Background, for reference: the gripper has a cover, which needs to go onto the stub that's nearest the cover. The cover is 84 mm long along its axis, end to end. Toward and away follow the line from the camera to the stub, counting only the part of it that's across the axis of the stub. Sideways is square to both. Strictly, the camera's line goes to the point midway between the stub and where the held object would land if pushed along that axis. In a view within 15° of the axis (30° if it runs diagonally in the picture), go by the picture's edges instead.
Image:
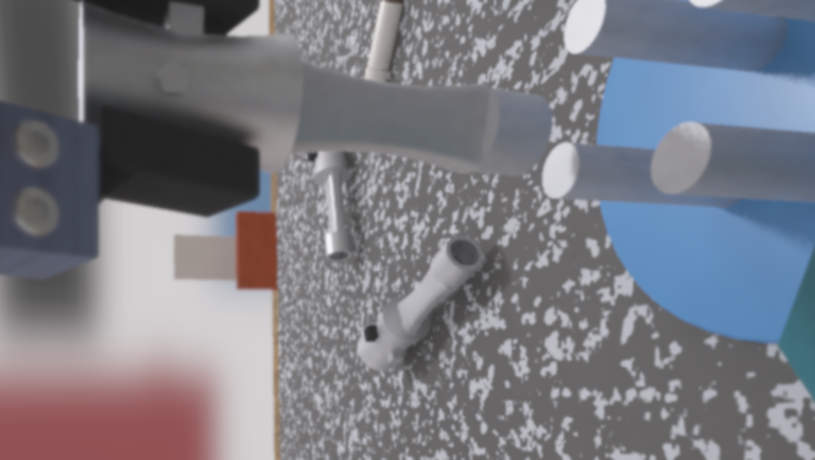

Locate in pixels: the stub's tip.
(559, 170)

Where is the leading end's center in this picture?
(524, 136)

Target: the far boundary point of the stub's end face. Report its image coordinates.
(543, 169)

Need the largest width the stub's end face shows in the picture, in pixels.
57

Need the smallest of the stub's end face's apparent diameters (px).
34

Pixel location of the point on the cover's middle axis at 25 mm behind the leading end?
(412, 122)

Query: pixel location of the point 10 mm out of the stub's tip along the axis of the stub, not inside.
(515, 168)

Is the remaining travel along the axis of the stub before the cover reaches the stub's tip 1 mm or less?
no

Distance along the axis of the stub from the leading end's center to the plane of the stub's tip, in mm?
10 mm

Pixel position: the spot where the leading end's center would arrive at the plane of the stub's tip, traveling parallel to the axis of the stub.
(571, 139)

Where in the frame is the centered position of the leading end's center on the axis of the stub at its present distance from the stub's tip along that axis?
(514, 167)

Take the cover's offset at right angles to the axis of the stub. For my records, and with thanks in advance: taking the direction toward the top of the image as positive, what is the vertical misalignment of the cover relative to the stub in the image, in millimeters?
+6 mm

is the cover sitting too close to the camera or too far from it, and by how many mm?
too close to the camera, 1 mm

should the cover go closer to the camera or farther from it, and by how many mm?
farther from the camera, 1 mm

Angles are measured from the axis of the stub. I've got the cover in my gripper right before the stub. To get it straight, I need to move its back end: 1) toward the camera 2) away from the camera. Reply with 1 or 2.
2

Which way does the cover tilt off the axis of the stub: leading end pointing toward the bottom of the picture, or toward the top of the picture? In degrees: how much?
2° down
